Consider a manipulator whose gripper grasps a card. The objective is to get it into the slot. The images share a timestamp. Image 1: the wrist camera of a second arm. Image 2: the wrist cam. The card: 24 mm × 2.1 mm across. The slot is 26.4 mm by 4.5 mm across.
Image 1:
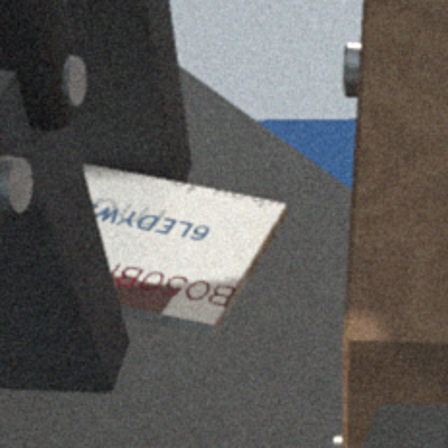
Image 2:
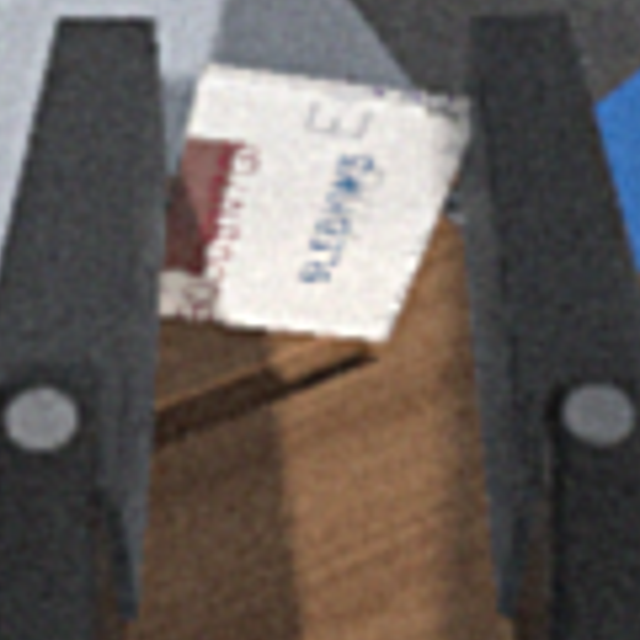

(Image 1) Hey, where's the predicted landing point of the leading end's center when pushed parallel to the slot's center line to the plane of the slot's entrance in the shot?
[362, 271]
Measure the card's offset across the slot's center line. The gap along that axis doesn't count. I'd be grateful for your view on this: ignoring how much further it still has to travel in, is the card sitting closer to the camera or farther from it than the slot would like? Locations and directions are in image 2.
closer
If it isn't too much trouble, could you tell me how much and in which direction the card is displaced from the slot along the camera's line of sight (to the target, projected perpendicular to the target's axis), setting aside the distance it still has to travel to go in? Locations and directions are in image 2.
1.6 mm toward the camera
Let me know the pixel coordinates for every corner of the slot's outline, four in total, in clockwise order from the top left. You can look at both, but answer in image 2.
[132, 415], [359, 326], [379, 356], [148, 447]
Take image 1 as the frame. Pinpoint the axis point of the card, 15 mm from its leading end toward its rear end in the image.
[144, 243]
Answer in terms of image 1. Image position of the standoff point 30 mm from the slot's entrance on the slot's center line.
[125, 275]
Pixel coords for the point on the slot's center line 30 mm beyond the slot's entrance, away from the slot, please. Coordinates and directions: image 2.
[240, 205]
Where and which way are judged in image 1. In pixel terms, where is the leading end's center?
[253, 265]
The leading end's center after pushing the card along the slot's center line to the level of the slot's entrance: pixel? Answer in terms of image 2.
[271, 397]
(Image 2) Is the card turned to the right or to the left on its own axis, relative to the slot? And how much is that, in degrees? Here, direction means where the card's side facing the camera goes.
24 degrees left
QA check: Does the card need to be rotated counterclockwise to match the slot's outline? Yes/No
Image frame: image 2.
Yes
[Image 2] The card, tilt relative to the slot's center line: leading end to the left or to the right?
Left
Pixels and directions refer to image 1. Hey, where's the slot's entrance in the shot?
[361, 286]
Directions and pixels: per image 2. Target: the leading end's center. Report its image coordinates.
[265, 319]
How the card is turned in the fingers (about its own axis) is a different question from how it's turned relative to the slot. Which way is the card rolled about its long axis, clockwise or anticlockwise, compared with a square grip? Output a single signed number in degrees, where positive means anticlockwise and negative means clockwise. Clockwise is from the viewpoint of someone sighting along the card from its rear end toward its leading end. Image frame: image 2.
+1
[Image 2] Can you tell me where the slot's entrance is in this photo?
[256, 386]
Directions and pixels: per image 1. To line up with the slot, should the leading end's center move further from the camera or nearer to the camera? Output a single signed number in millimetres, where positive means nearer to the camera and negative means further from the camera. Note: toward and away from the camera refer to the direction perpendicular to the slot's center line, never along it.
0.0
